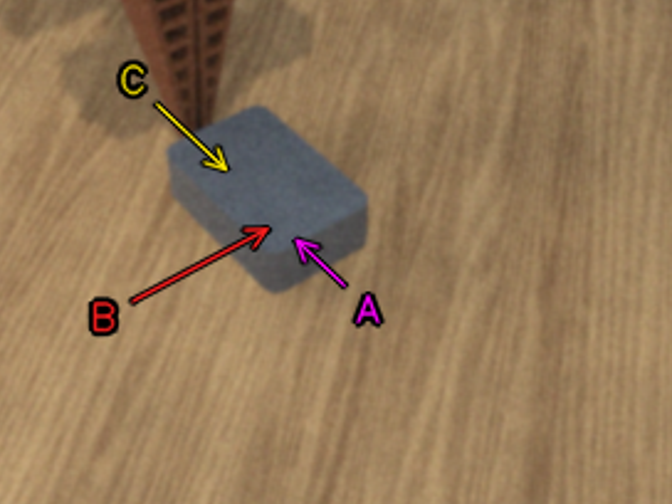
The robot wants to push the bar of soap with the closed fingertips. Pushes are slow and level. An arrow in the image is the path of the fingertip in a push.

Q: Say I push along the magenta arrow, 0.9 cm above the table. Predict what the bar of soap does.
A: It slides along with almost no turn.
